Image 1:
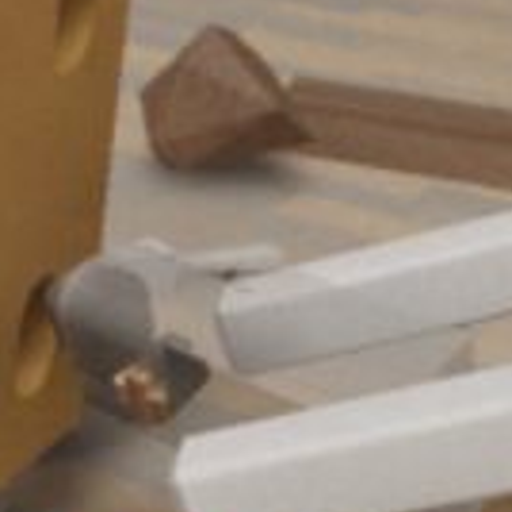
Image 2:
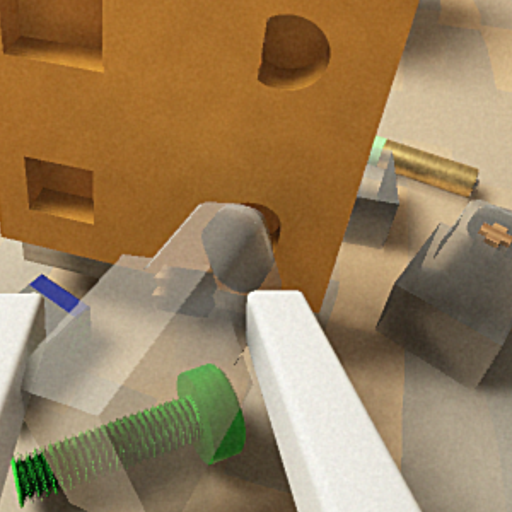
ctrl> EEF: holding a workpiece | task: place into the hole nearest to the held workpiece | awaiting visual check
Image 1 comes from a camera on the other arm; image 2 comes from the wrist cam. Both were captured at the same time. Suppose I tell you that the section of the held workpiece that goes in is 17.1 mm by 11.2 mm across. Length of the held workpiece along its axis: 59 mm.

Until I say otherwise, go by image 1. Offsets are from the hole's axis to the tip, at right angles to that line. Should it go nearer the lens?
No
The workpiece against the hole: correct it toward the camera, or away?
away
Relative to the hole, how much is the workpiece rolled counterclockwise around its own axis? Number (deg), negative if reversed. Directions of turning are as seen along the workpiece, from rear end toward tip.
25
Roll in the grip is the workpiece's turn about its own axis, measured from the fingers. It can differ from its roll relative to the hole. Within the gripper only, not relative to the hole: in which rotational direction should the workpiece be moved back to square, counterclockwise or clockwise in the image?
Clockwise
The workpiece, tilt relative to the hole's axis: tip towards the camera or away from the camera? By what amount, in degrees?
away, 16 degrees
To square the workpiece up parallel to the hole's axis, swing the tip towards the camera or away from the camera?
towards
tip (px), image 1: (61, 303)
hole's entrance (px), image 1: (37, 335)
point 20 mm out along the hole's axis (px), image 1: (170, 374)
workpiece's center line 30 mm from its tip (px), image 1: (234, 380)
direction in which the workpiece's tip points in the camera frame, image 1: [-0.70, -0.33, 0.64]
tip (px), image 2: (255, 225)
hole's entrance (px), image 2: (251, 233)
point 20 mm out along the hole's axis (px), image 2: (236, 305)
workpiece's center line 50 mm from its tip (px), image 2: (118, 414)
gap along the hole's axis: 2.9 mm
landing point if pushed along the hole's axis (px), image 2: (257, 215)
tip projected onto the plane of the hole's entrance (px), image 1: (43, 297)
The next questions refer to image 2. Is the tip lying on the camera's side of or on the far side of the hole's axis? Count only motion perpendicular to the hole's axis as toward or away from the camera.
camera's side
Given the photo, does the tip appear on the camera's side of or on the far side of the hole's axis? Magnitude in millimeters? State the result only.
camera's side, 5.5 mm
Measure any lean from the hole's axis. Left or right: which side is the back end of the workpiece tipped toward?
Left
